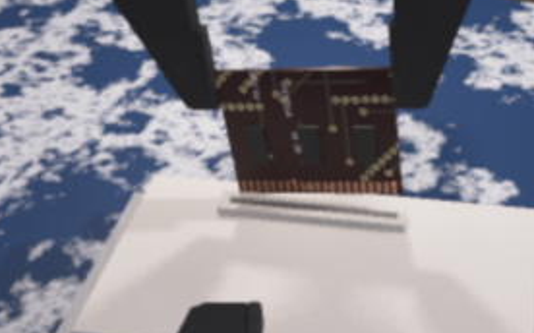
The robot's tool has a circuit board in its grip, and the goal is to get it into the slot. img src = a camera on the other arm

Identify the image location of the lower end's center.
(320, 192)
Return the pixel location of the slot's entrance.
(312, 207)
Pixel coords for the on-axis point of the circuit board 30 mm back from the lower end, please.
(304, 91)
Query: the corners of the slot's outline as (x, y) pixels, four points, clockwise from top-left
(231, 197), (397, 212), (396, 217), (229, 201)
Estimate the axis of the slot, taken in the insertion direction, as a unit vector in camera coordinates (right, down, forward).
[0.02, 0.75, 0.67]
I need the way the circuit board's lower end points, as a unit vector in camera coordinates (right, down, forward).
[0.12, 0.75, 0.65]
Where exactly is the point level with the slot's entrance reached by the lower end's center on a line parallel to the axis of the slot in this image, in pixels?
(320, 199)
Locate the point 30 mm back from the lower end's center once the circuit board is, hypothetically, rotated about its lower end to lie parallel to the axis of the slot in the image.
(317, 91)
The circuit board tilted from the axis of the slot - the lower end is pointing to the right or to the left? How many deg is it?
Right, 6 degrees
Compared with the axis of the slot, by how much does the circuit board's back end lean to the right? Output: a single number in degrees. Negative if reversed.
-6
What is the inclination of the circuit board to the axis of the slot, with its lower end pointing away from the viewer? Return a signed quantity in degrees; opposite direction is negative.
-1
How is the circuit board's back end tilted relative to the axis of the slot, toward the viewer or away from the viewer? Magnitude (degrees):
Away, 1 degree
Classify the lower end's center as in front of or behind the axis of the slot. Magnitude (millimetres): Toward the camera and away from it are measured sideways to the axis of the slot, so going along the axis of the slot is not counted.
Behind, 3.0 mm
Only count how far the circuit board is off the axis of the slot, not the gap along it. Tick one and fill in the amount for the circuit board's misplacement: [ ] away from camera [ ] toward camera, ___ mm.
Away from camera, 3.0 mm
